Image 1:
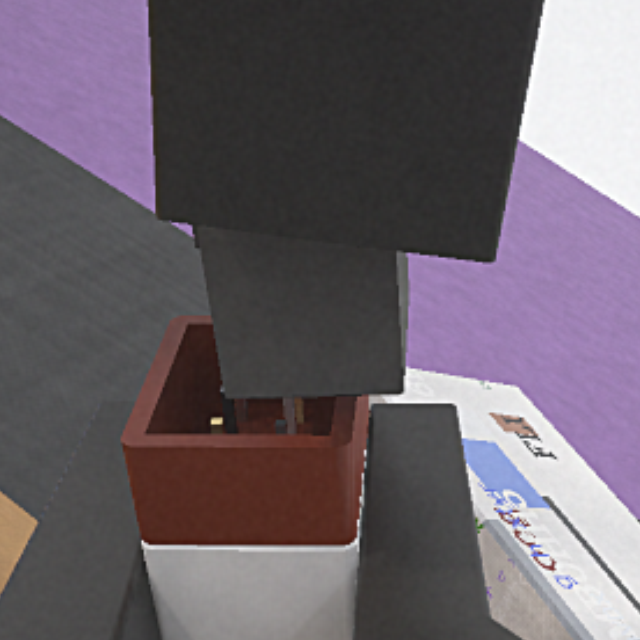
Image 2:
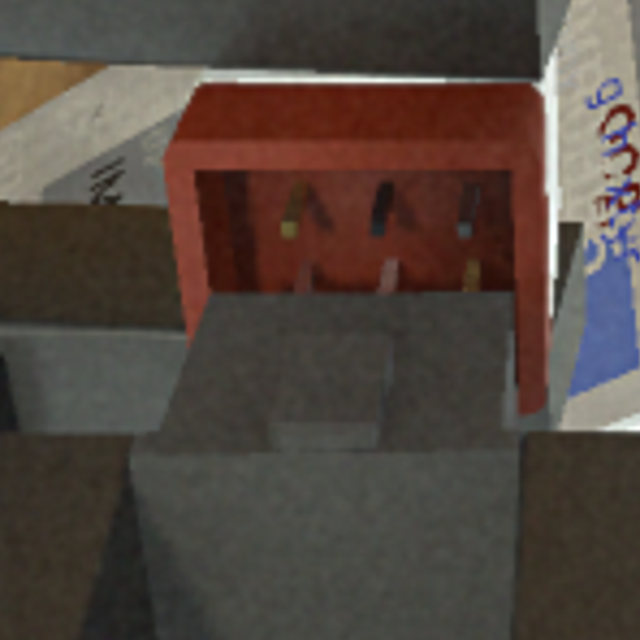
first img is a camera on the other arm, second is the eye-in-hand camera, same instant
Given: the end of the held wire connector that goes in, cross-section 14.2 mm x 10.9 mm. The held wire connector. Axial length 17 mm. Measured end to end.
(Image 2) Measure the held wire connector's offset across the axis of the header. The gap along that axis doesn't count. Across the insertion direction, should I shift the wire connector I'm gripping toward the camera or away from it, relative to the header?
I should shift it toward the camera.

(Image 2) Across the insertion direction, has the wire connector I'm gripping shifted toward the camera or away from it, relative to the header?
It has shifted away from the camera.

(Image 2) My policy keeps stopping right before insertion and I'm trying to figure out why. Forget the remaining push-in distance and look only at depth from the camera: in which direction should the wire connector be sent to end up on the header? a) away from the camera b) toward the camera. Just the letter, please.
b

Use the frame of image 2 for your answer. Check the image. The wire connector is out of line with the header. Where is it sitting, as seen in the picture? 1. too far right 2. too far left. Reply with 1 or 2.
1

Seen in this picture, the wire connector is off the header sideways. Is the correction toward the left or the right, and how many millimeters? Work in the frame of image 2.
Toward the left, 1 mm

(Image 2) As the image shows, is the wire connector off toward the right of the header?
Yes

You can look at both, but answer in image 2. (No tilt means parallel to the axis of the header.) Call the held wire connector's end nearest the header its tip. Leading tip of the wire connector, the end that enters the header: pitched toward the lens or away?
Away

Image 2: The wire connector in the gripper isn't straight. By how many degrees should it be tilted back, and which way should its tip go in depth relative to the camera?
2.2°, tip toward the camera

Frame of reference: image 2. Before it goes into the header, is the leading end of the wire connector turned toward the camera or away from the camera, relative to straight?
away
